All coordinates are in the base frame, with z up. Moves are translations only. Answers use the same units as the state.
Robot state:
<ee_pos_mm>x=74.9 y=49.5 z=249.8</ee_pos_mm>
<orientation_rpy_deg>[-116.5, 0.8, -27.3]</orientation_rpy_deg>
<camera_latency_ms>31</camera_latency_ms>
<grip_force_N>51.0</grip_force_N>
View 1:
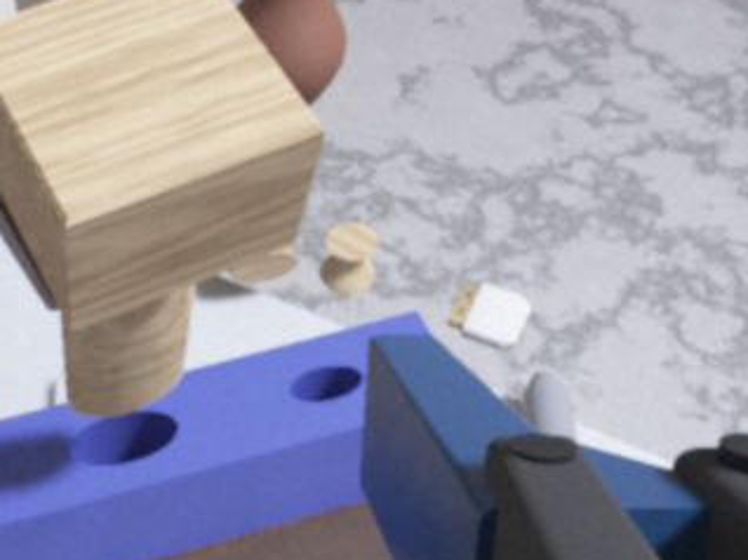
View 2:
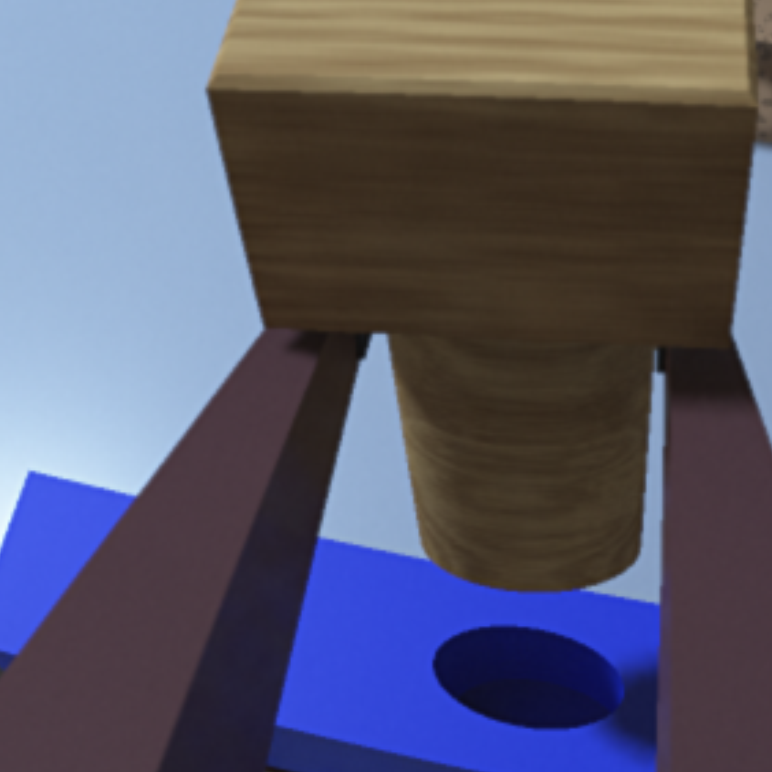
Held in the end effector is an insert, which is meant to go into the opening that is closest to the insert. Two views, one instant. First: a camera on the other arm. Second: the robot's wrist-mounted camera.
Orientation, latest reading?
[-116.5, 0.8, -27.3]
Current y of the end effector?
49.5 mm
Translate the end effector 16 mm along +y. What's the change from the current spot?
x=0.0 y=16.0 z=0.0
